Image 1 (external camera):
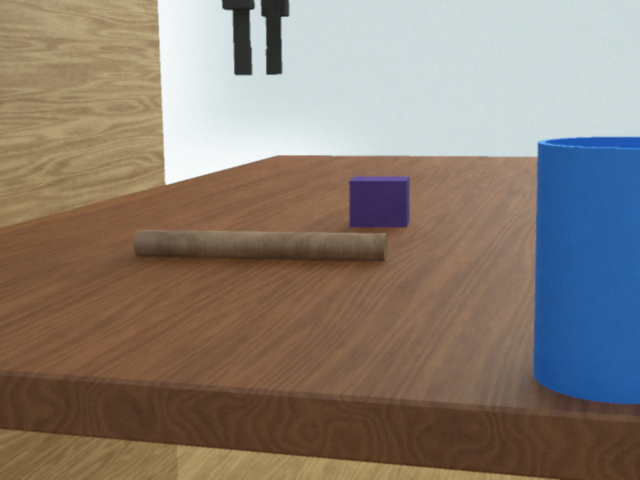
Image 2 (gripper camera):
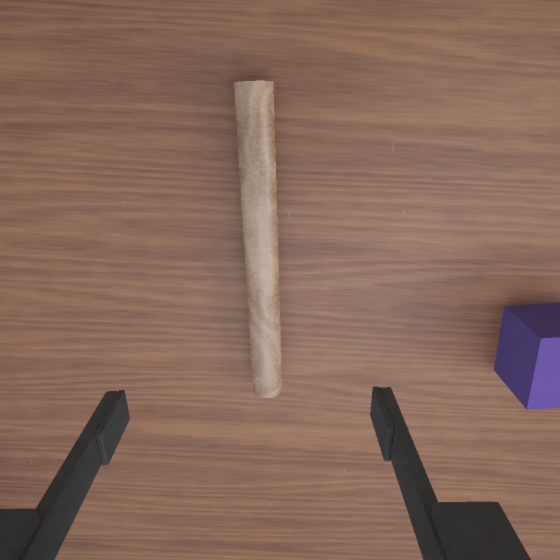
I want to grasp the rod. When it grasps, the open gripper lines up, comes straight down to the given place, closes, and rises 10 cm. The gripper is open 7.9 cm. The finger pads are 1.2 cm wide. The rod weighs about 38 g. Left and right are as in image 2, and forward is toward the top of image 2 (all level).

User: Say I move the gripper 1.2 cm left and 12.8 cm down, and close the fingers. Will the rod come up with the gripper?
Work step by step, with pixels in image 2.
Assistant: Open fingertips: [177, 265] and [306, 263]
Their height above the table: 0.9 cm
Way in: clear.
The fingers overlap it by 1.1 cm from their tips.
Width at the pads: 2.0 cm
Once gripped, the pads press on it head-on.
Weight: about 38 g
Center of mass: [261, 258], 0.4 cm horizontally from the middle of where it's gripped
The pads can hold that.
Answer: Yes.
